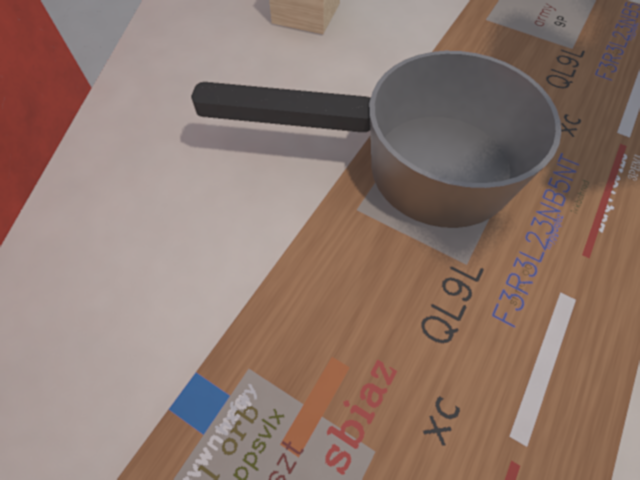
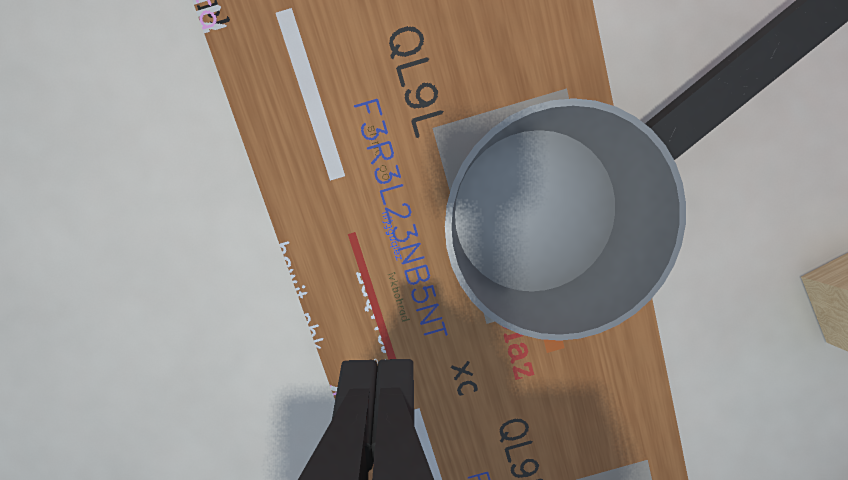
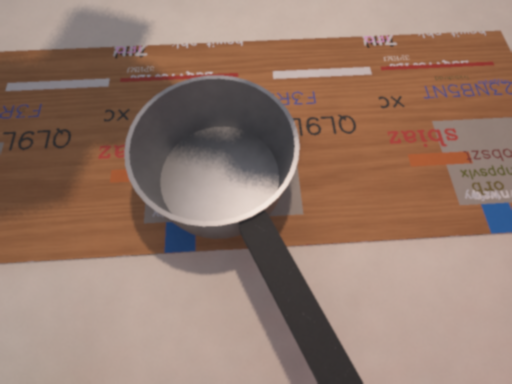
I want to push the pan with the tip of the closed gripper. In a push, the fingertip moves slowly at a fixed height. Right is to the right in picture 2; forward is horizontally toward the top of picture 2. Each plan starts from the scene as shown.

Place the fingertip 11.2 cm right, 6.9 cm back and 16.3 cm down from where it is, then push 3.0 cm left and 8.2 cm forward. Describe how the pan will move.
It slides, and turns clockwise by about 15° (seen from above).

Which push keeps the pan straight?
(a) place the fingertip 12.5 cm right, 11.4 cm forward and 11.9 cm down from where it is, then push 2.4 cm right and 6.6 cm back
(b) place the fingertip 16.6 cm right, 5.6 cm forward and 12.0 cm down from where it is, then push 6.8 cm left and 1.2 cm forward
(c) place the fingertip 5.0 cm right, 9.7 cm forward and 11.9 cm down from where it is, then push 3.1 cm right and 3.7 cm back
(c)

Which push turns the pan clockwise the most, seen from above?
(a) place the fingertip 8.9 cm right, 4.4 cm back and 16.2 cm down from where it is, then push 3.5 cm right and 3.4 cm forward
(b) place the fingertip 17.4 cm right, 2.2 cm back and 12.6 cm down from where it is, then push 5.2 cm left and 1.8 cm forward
(b)
